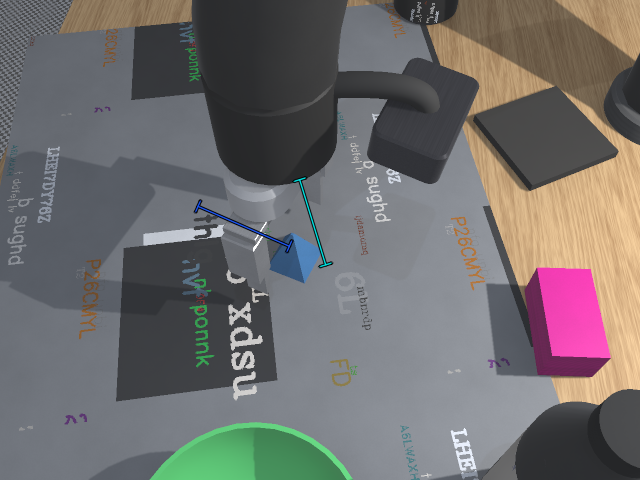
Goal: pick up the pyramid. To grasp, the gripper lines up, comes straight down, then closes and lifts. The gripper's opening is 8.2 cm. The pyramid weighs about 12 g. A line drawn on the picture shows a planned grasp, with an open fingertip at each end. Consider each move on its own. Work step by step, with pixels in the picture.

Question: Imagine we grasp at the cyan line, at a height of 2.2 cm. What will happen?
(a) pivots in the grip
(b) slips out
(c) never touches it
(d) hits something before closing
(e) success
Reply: Open fingertips: (299, 179) and (325, 264)
Way in: clear.
Between the pads: nothing. They close 0.2 cm to the side of it.
Answer: c

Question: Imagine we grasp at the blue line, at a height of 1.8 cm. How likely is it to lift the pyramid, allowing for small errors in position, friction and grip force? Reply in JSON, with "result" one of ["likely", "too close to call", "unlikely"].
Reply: Open fingertips: (198, 206) and (289, 246)
Way in: a finger hits the pyramid at (290, 234).
Answer: {"result": "unlikely"}
